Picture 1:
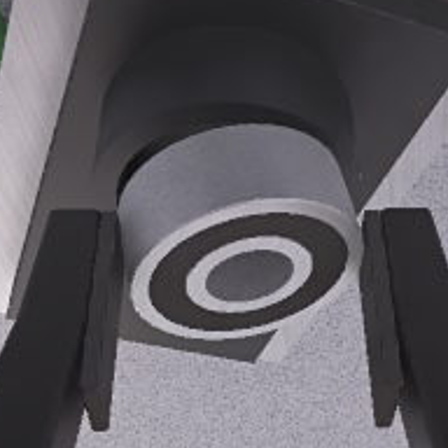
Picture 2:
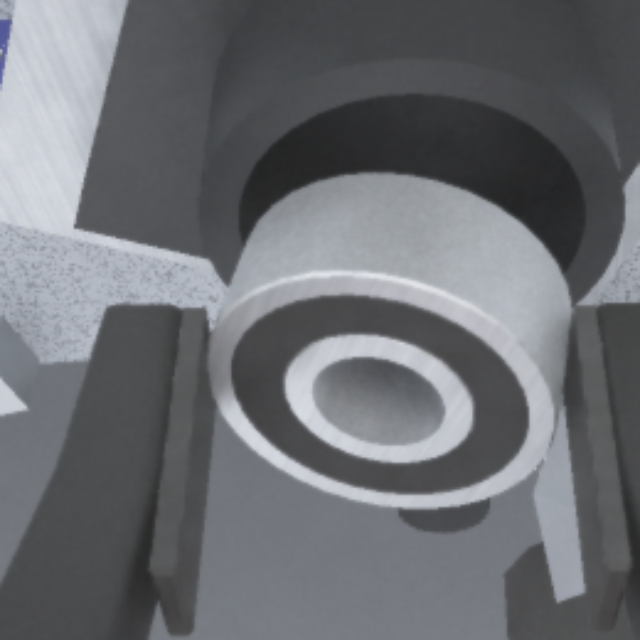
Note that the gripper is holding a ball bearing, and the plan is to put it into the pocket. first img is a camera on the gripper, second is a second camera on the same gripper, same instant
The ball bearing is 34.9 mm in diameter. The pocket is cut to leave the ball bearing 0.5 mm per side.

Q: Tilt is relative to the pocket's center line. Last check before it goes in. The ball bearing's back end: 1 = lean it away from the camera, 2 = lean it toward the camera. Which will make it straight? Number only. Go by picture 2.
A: 1

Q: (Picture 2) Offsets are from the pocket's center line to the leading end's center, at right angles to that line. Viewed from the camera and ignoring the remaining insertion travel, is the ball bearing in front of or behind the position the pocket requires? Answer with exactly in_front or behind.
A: behind

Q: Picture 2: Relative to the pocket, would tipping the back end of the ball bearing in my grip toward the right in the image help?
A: Yes

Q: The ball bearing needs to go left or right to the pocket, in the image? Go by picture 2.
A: Right

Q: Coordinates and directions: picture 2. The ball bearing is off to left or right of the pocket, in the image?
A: Left

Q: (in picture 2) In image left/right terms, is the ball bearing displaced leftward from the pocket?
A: Yes
